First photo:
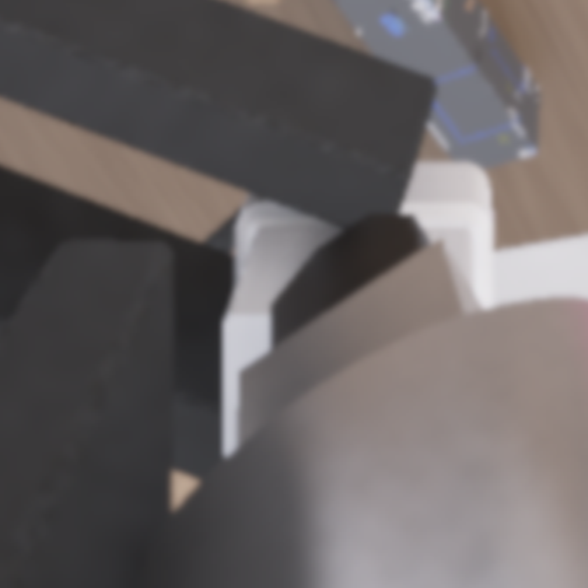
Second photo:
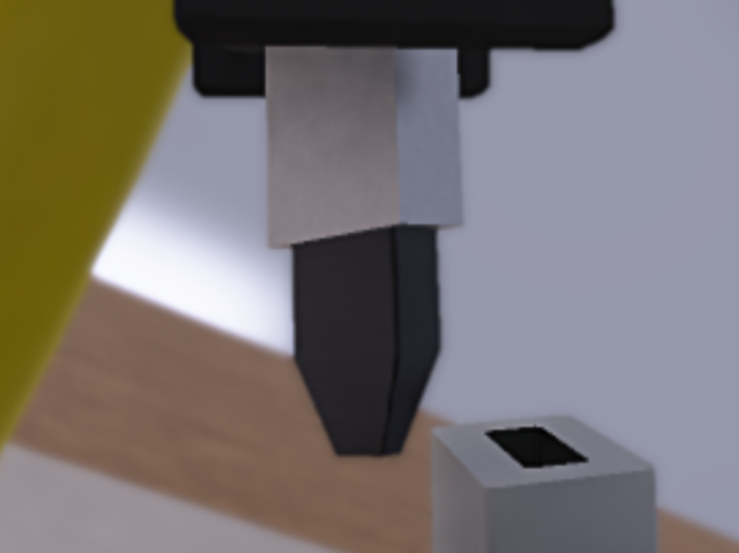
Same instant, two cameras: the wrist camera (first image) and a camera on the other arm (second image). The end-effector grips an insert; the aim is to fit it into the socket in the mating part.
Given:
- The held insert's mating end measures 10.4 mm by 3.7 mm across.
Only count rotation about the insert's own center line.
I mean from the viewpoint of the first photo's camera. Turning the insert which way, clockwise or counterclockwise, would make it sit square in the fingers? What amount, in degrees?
30.8° clockwise

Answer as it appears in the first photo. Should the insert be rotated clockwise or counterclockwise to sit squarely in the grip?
clockwise
